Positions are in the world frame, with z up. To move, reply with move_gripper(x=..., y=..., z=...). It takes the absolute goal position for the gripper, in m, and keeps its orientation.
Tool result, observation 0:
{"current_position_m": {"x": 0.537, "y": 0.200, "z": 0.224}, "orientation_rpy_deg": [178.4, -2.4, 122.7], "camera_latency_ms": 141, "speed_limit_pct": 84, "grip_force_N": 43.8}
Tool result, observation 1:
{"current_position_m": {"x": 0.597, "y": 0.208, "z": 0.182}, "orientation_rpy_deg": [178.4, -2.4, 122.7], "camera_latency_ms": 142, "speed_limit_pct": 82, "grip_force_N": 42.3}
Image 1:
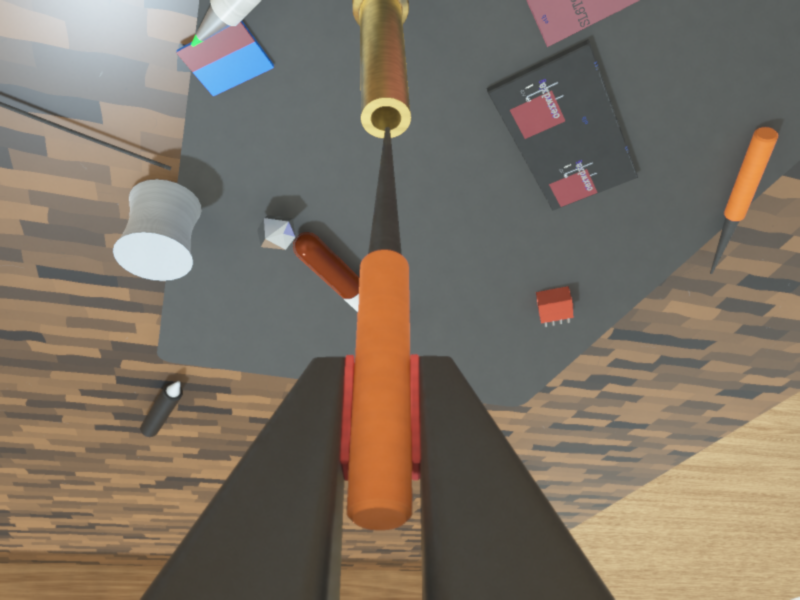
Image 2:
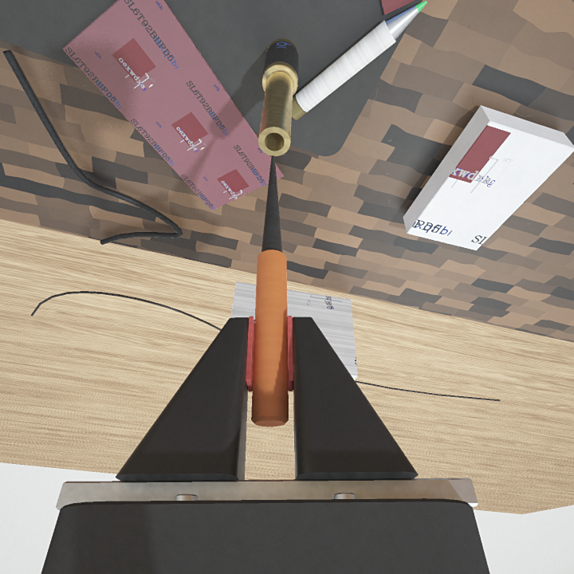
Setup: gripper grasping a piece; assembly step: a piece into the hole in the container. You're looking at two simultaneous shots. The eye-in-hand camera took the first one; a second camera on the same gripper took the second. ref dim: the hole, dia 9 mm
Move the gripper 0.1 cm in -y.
move_gripper(x=0.597, y=0.207, z=0.182)

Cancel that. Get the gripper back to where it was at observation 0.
move_gripper(x=0.537, y=0.200, z=0.224)

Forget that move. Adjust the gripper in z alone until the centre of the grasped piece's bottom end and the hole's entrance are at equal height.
move_gripper(x=0.597, y=0.208, z=0.174)
